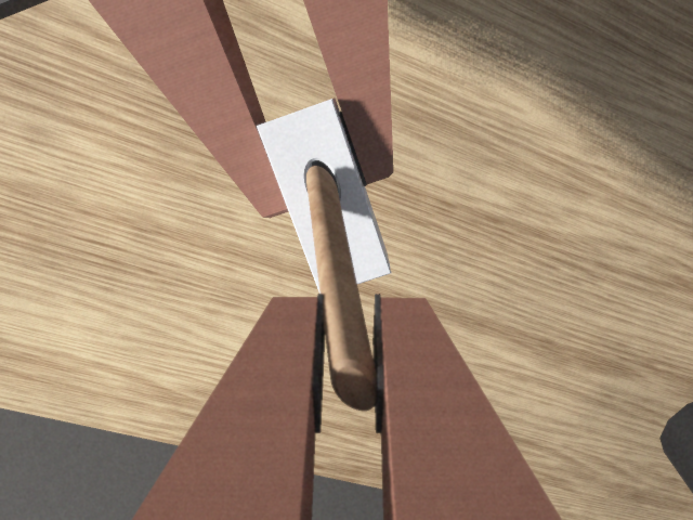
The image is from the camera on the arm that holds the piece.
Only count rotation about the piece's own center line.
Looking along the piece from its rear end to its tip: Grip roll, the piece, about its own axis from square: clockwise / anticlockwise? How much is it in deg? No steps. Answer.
22° anticlockwise
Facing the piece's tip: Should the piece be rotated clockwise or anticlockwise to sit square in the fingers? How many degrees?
22° anticlockwise
